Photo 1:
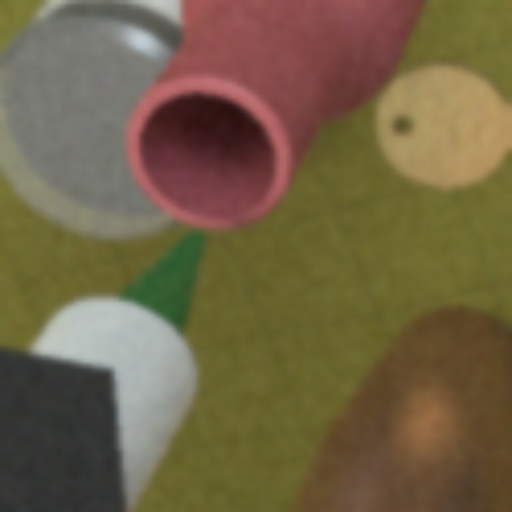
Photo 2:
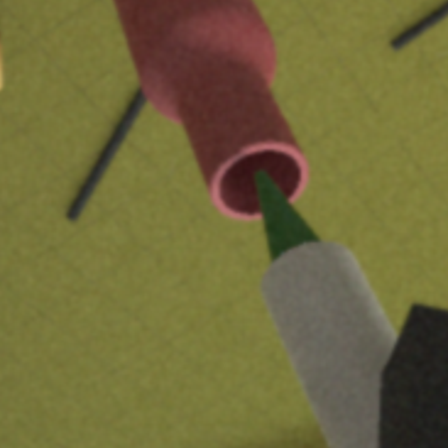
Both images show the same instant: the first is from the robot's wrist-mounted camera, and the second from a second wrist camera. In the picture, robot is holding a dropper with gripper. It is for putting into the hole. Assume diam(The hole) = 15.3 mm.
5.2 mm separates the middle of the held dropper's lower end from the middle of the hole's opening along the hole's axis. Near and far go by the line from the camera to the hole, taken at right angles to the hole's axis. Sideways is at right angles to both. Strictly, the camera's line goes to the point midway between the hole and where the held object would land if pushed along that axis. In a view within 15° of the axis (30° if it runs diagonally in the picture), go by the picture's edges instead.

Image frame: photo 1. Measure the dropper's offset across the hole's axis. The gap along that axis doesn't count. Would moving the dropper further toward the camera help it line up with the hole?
Yes
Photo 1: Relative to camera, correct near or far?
Near
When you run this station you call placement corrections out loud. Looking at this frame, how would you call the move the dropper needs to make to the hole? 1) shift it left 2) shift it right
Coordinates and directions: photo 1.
1
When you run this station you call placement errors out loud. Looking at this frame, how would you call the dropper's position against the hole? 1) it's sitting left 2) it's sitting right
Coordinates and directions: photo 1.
2
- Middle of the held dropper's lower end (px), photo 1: (197, 236)
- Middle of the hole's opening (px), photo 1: (207, 156)
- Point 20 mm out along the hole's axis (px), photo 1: (146, 251)
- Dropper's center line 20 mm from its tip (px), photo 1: (135, 339)
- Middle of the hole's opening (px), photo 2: (260, 183)
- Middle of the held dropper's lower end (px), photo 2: (260, 175)
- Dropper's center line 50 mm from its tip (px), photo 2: (369, 401)
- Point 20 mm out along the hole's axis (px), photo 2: (296, 260)
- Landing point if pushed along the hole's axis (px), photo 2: (251, 156)
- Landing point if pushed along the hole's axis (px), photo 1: (212, 212)
